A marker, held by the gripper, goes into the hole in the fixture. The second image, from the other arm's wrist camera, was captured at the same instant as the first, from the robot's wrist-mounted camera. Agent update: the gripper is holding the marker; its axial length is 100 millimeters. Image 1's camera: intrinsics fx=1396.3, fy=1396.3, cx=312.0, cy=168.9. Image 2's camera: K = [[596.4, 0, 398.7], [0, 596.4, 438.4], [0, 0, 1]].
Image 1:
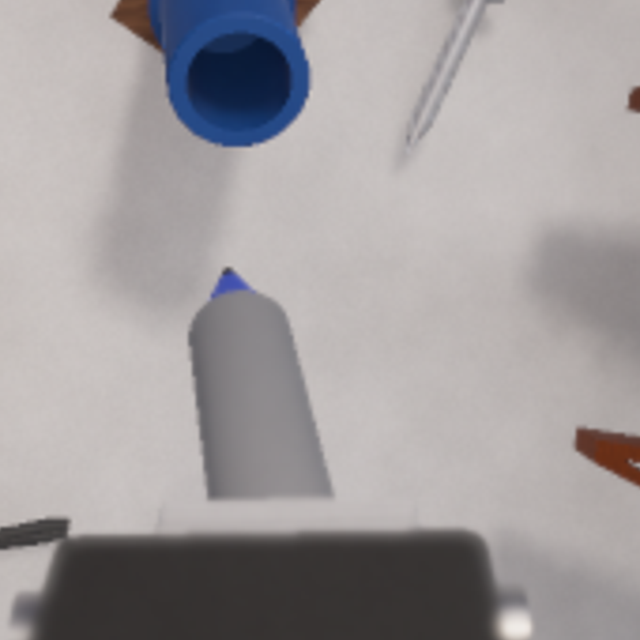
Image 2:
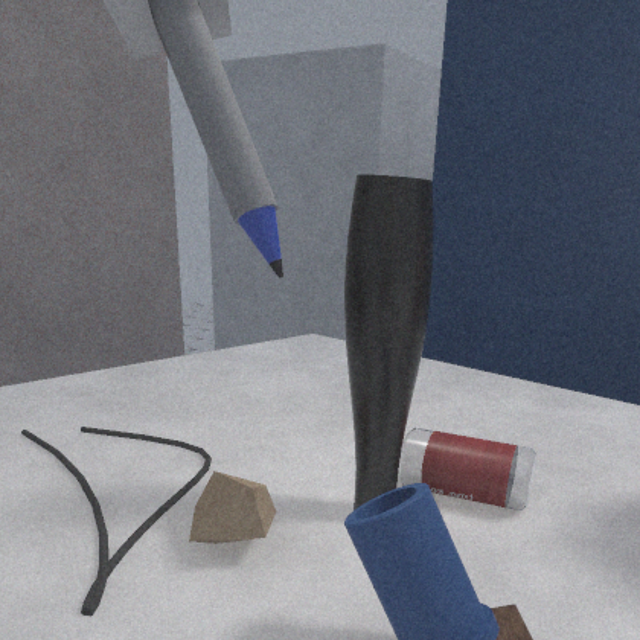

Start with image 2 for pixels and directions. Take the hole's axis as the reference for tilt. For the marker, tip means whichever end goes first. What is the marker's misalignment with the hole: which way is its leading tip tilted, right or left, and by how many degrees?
Left, 3 degrees
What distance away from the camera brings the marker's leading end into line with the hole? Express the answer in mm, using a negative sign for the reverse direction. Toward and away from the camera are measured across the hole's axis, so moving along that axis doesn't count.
-6.2
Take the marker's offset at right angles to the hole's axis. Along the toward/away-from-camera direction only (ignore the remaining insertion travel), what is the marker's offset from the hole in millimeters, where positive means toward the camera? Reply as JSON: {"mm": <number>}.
{"mm": -6.2}
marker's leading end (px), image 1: [227, 271]
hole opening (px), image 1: [239, 82]
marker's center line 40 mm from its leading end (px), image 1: [263, 463]
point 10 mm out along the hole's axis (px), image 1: [244, 106]
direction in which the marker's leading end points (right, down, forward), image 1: [-0.14, -0.38, 0.91]
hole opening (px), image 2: [385, 502]
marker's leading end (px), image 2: [281, 277]
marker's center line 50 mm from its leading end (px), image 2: [199, 71]
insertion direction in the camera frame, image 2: [0.40, 0.91, 0.13]
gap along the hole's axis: 60.8 mm
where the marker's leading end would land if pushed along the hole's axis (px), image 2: [381, 498]
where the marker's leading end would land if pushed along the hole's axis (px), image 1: [199, 82]
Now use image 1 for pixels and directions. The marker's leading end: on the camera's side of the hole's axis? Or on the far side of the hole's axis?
camera's side
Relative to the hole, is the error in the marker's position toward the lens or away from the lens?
Toward the lens
